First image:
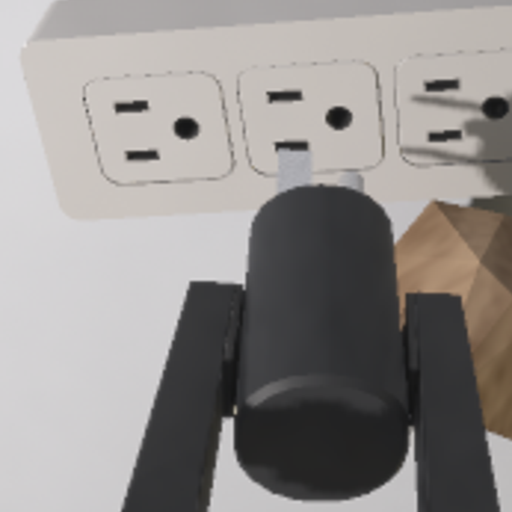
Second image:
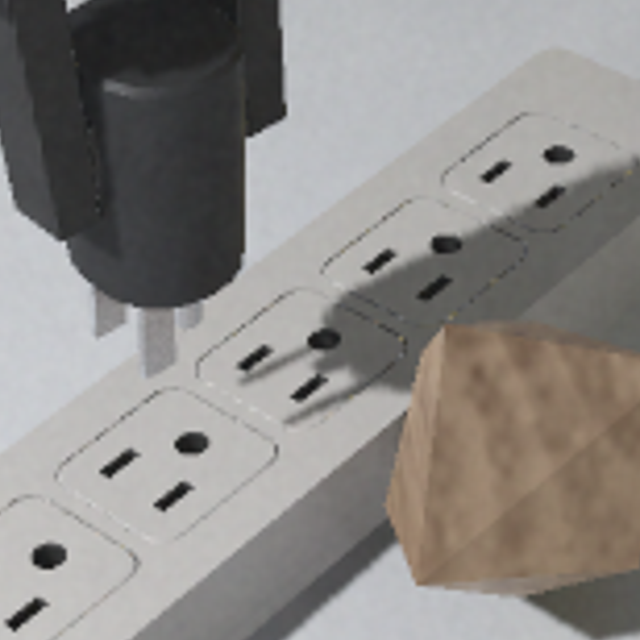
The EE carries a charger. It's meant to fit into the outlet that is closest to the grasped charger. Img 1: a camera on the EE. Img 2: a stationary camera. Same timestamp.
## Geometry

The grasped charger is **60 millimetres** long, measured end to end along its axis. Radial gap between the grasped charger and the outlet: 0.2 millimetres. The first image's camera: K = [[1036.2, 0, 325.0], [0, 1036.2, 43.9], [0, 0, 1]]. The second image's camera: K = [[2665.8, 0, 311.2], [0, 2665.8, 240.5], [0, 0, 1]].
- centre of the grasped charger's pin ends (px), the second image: [158, 337]
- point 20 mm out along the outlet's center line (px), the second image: [155, 373]
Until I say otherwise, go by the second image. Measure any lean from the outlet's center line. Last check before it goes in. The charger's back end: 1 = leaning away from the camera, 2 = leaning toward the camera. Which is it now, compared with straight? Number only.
2
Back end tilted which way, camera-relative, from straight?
Toward the camera.
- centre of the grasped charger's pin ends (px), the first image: [321, 178]
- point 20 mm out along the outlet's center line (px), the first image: [307, 173]
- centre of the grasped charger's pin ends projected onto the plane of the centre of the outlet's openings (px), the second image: [173, 447]
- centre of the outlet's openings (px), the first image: [311, 120]
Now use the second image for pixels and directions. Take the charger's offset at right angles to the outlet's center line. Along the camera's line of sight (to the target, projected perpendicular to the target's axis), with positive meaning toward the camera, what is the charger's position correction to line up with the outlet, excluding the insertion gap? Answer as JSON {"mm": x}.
{"mm": 3}
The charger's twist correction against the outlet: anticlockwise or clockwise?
The twist correction is anticlockwise.
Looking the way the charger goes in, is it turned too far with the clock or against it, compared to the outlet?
With it
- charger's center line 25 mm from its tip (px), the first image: [321, 271]
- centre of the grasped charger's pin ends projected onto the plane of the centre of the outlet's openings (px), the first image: [325, 111]
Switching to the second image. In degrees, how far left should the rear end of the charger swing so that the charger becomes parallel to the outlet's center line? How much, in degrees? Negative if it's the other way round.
4
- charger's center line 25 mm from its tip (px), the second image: [154, 218]
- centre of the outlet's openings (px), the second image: [167, 462]
